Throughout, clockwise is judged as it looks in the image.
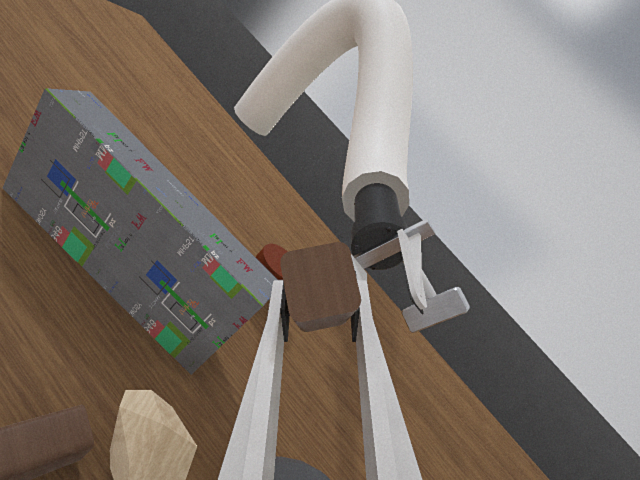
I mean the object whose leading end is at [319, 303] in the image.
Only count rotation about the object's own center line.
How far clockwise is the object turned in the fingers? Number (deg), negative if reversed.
-12
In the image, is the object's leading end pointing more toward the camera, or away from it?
away
